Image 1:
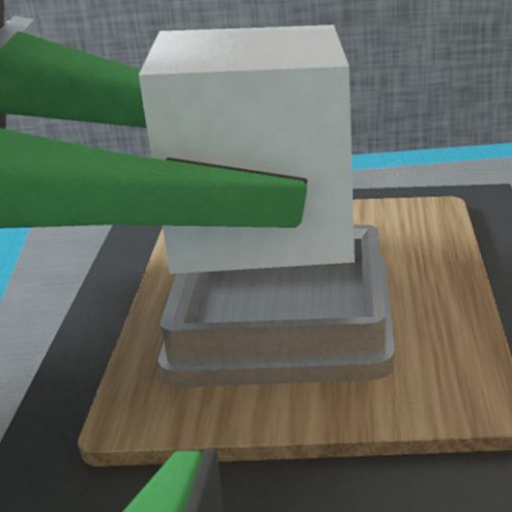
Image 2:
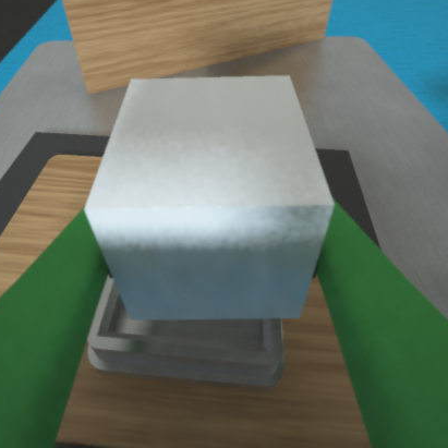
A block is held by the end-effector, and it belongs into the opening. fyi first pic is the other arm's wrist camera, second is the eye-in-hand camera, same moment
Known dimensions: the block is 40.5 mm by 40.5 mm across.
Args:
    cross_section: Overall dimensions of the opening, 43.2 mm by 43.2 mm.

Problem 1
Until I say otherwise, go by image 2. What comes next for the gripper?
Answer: Turn the block 5° clockwise, as seen from its top. Shift the block 6.3 mm left and 3.1 mm away from the camera. Then guide it straight in.
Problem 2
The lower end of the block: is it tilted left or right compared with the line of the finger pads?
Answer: right
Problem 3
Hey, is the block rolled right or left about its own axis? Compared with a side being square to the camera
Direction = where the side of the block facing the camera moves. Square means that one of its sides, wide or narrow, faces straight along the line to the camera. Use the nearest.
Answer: left
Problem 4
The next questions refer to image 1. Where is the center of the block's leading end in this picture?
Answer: (262, 230)
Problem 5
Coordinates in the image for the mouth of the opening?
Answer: (278, 271)
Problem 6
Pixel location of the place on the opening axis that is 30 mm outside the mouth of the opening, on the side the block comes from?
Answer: (268, 160)
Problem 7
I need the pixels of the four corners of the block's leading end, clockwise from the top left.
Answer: (183, 203), (339, 195), (354, 262), (169, 273)
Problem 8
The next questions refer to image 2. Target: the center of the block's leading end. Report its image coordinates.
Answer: (214, 243)
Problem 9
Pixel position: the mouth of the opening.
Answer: (193, 260)
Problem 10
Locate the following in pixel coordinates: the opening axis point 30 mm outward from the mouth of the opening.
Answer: (190, 201)
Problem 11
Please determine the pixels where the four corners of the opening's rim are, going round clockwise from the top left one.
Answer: (143, 201), (259, 209), (264, 343), (106, 328)
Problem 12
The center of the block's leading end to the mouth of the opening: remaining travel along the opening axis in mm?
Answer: 14.9 mm
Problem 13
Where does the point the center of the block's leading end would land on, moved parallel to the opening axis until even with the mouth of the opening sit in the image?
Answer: (213, 269)
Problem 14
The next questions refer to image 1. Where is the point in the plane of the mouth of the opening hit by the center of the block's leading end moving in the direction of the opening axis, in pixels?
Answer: (268, 284)
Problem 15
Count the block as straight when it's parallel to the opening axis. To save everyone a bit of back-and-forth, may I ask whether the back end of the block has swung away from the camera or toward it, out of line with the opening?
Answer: Away
